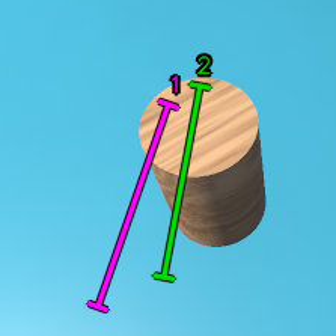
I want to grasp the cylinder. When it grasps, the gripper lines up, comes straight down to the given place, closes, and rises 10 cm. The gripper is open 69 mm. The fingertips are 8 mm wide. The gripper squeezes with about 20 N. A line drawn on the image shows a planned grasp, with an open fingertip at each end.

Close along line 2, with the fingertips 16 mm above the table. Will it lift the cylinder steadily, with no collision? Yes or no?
Yes
